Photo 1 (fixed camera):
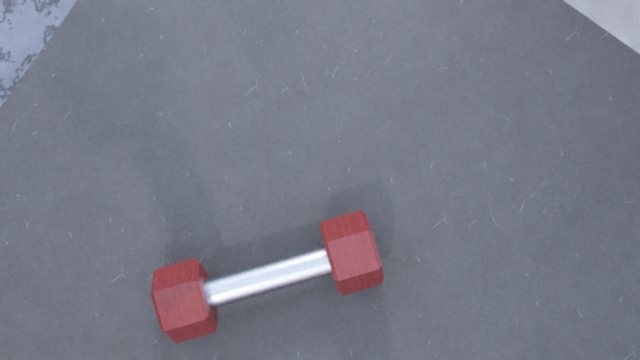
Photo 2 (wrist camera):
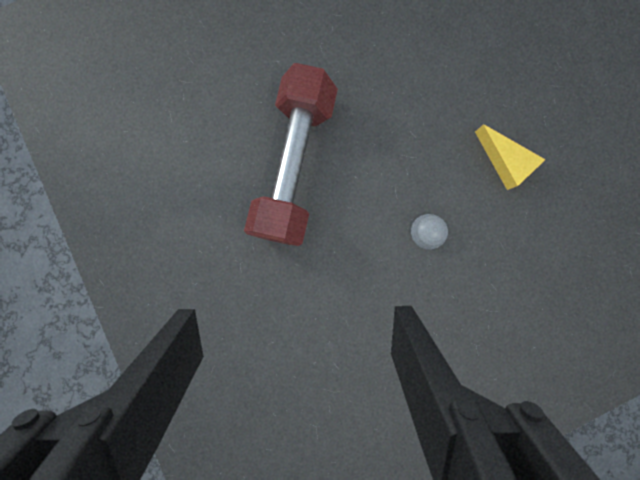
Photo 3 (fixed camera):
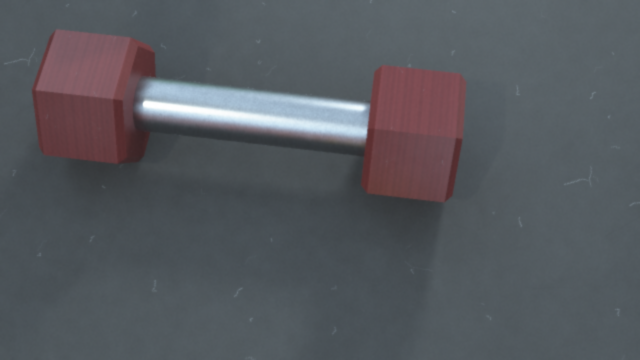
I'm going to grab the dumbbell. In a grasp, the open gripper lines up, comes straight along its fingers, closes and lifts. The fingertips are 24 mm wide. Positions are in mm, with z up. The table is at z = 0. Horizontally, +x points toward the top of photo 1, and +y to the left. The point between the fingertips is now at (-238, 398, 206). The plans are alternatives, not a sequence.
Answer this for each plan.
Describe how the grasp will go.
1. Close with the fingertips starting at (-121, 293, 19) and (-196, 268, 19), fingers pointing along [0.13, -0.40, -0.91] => It's held firmly, and lifts cleanly.
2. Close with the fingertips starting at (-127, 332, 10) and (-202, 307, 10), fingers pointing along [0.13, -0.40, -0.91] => It swings in the fingers, since they grip too far from its center of mass.
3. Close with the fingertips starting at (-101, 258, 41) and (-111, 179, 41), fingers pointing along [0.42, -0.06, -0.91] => It slips out as the fingers close.
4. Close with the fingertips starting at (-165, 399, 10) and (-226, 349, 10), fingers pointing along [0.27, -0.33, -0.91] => A finger catches its edge, and pushes it aside.
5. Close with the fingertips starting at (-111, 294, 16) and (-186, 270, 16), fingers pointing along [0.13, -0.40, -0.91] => It's held firmly, and lifts cleanly.
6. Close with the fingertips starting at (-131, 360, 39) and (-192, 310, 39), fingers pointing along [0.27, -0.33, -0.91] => It slips out of the fingers as they lift.
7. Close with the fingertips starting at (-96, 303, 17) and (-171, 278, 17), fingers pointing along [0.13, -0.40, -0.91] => It's held firmly, and lifts cleanly.
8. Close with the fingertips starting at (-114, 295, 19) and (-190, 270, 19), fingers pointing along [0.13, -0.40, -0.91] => It's held firmly, and lifts cleanly.
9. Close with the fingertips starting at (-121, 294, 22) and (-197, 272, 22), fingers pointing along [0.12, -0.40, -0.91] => It's held firmly, and lifts cleanly.
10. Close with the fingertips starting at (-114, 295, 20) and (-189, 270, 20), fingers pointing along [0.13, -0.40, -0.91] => It's held firmly, and lifts cleanly.
